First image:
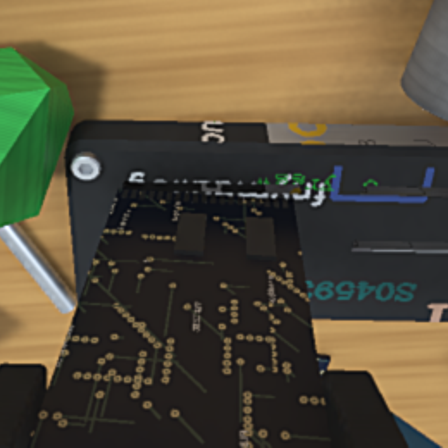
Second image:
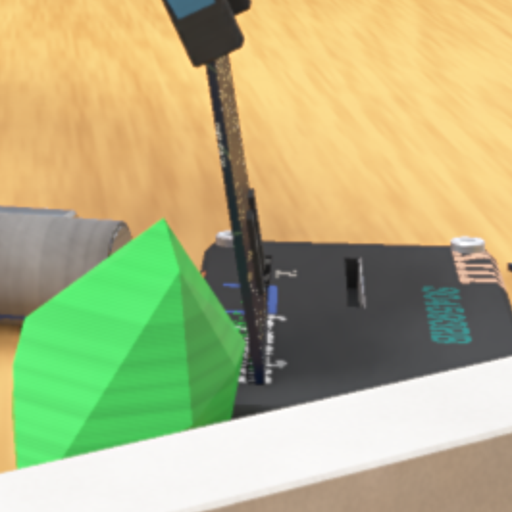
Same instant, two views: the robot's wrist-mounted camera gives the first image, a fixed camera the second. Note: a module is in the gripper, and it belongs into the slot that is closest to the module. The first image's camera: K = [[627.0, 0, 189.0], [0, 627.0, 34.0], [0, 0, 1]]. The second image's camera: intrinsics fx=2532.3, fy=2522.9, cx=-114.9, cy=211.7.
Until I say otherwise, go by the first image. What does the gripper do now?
Tilt the module's tail end 3.4° right and 9.8° away from the camera, pivoting on its tip. Shift the module 0.002 m right and 0.001 m towards the camera. Then push it straight in.
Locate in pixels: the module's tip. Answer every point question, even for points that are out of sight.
[205, 196]
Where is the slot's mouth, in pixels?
[212, 188]
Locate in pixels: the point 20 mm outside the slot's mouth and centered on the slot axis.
[214, 254]
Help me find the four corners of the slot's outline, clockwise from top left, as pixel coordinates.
[123, 182], [302, 185], [301, 194], [123, 191]
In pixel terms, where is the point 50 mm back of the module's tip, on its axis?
[187, 371]
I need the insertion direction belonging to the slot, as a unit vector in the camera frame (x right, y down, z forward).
[0.01, -0.44, 0.90]
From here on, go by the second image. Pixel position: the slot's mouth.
[256, 352]
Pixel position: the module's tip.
[262, 345]
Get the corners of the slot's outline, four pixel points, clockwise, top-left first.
[250, 322], [266, 322], [262, 384], [244, 384]
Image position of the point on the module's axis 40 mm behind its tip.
[225, 109]
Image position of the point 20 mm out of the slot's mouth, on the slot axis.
[258, 233]
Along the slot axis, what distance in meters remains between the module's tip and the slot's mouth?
0.002 m
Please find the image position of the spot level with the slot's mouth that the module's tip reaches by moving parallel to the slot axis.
[262, 355]
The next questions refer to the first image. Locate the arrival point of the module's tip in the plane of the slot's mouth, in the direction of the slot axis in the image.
[204, 191]
